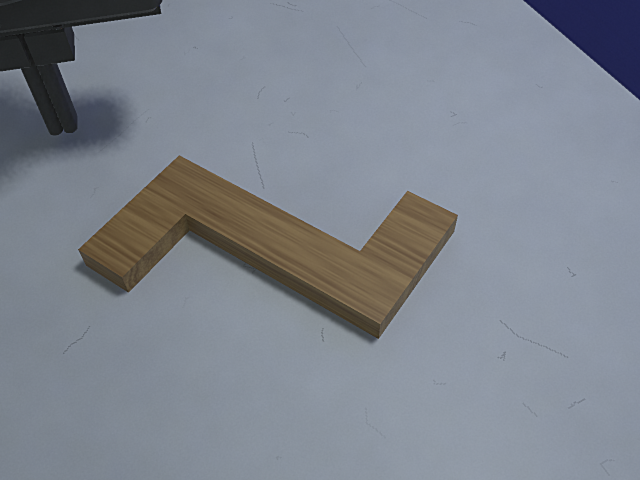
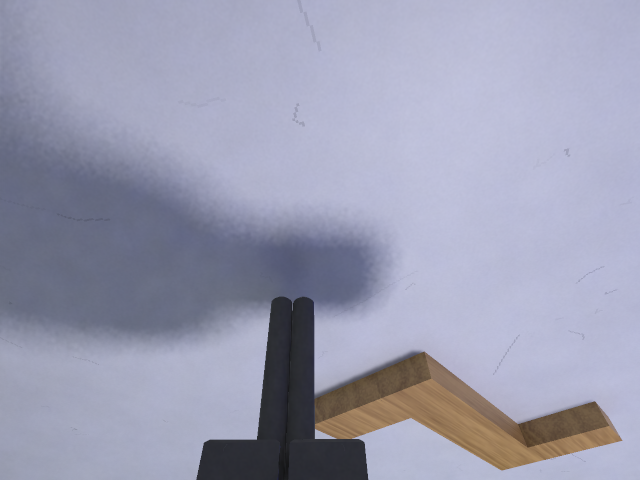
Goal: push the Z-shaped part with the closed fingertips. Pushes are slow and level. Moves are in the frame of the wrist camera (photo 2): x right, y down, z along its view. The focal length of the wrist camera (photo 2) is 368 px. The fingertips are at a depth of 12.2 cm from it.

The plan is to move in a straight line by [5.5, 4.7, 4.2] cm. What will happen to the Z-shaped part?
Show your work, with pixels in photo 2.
The push goes from [293, 308] to [423, 395].
In photo 2, it goes mostly right.
The center of mass is at [469, 421].
The push's line passes through the center of mass.
Pushing right, through the center of mass, slides it with almost no turn.
Answer: It slides along with almost no turn.

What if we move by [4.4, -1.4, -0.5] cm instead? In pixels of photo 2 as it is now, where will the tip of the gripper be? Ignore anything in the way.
[431, 266]
